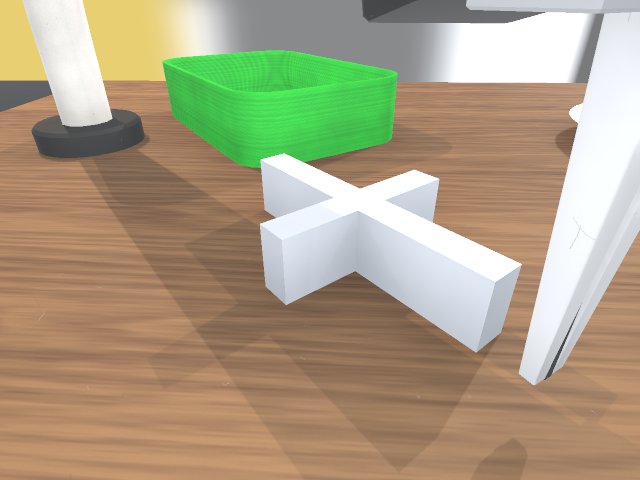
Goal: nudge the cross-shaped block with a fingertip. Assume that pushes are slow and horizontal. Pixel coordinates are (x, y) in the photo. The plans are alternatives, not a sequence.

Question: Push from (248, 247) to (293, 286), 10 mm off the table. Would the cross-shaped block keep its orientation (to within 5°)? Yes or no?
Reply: No

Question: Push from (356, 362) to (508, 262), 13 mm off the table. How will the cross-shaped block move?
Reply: It slides, and turns counterclockwise by about 35° (seen from above).

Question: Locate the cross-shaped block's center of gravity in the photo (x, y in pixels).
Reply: (357, 229)

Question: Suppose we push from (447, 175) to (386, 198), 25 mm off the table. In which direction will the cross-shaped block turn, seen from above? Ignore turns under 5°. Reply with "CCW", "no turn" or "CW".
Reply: no turn

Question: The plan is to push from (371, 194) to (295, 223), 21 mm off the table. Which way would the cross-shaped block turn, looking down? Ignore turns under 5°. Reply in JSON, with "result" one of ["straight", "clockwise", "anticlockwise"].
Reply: {"result": "anticlockwise"}

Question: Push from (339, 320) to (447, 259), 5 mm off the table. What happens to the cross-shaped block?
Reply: It slides, and turns counterclockwise by about 35° (seen from above).

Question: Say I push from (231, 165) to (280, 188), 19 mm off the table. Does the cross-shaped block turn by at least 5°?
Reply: No.

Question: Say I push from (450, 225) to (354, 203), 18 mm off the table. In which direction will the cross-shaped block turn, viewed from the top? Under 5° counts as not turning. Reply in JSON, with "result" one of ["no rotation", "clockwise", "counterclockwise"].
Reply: {"result": "counterclockwise"}

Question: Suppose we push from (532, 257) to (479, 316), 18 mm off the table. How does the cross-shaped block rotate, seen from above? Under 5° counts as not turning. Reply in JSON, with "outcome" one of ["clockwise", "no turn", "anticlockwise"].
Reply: {"outcome": "clockwise"}

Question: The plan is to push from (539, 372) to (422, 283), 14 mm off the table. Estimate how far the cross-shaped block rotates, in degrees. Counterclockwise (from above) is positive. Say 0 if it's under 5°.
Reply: 0
